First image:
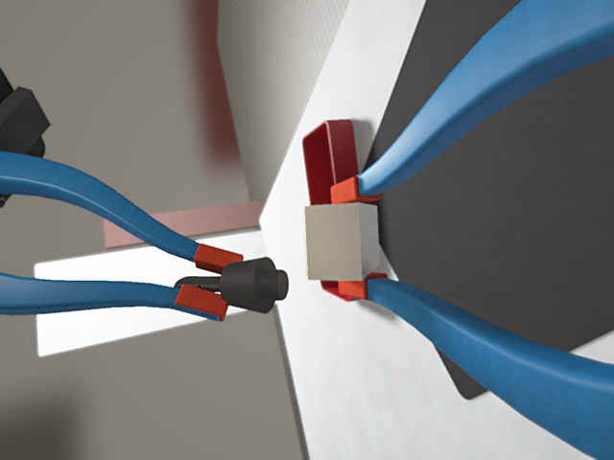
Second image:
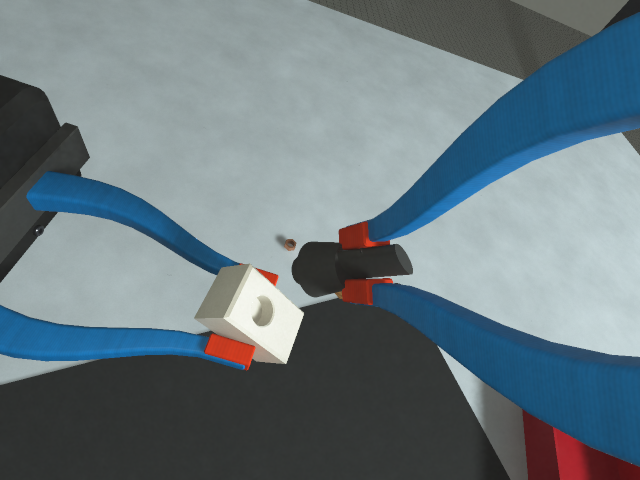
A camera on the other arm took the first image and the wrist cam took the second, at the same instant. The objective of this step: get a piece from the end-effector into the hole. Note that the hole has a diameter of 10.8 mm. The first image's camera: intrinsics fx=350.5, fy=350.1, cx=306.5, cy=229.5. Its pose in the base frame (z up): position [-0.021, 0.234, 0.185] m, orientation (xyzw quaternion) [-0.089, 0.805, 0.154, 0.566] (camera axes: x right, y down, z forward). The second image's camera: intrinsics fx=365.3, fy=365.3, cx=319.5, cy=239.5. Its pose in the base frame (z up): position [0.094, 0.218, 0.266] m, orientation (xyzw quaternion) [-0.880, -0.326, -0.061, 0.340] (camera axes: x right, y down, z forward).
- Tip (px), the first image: (283, 285)
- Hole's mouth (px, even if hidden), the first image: (316, 238)
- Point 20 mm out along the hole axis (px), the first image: (261, 240)
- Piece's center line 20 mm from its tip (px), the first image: (231, 284)
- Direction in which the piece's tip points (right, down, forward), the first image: [0.94, -0.04, -0.33]
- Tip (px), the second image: (300, 270)
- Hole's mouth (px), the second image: (263, 310)
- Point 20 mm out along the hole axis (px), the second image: (307, 309)
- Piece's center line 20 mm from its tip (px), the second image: (347, 265)
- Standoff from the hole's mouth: 12.0 mm
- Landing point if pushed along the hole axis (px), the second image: (276, 273)
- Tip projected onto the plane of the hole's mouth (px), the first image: (317, 285)

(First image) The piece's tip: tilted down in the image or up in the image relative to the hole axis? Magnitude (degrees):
0 degrees

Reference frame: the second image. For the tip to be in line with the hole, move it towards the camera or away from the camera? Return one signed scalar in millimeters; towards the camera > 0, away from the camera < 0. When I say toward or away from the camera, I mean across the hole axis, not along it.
7.7

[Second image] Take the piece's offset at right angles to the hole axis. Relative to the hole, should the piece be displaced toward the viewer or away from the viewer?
Toward the viewer
